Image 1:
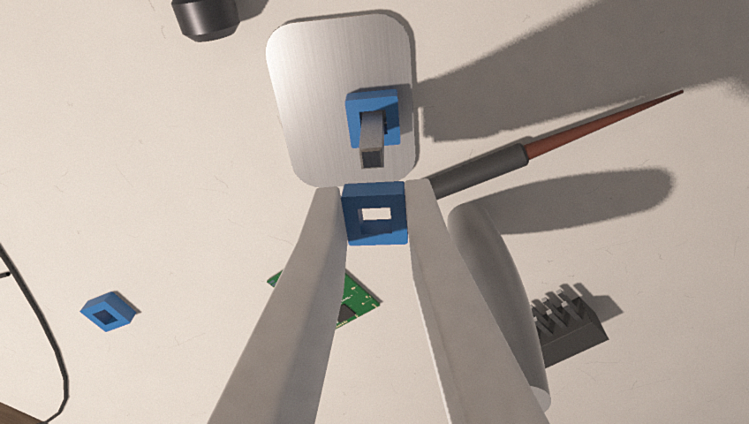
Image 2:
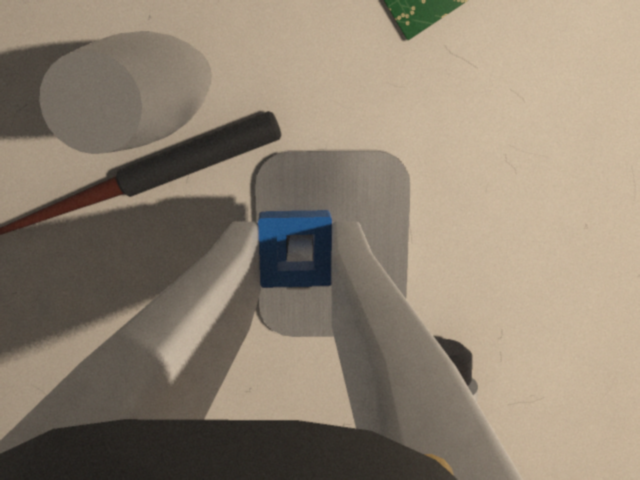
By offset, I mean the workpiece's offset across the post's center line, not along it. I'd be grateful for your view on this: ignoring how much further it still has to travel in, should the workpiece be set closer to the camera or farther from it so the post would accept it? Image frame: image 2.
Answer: farther

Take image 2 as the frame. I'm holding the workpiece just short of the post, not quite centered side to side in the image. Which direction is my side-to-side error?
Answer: Leftward.

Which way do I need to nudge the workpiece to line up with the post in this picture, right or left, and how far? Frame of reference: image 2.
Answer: Right, 1.8 mm

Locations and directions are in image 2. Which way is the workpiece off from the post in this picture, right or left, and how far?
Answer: Left, 1.8 mm

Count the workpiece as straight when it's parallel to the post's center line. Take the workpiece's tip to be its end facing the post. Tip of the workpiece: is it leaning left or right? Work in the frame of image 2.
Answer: Left.

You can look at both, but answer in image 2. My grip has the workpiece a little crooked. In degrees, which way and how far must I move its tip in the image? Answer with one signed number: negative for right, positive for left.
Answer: -3°
